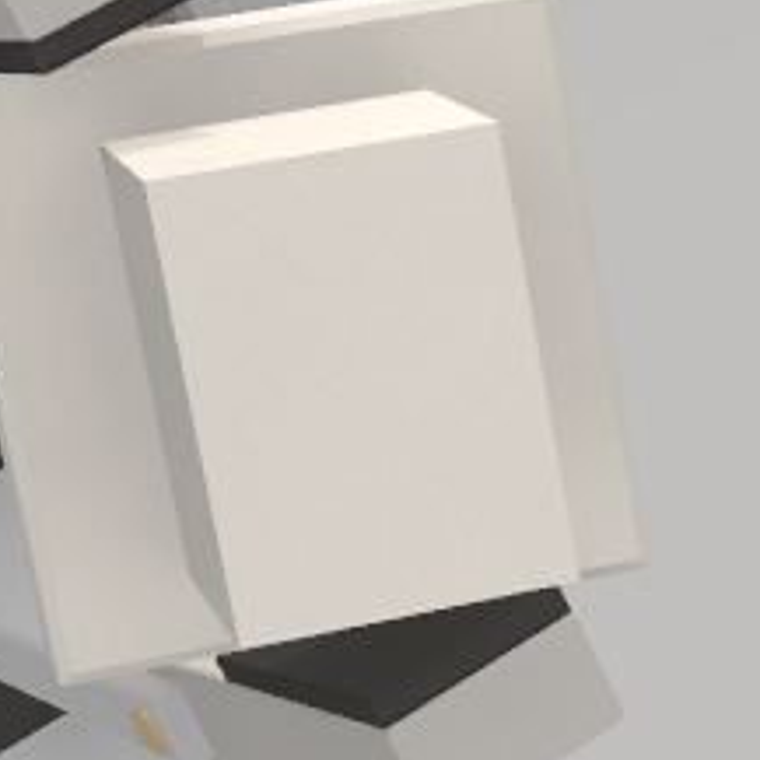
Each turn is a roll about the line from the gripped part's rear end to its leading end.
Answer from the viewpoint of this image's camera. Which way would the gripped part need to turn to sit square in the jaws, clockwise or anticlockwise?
anticlockwise

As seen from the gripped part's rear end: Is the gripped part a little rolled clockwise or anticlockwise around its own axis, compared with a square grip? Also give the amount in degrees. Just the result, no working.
anticlockwise, 16°

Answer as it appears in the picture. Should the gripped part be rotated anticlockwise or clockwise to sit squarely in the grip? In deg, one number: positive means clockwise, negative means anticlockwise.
-16

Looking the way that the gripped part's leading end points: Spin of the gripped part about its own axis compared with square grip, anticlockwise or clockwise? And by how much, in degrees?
anticlockwise, 16°
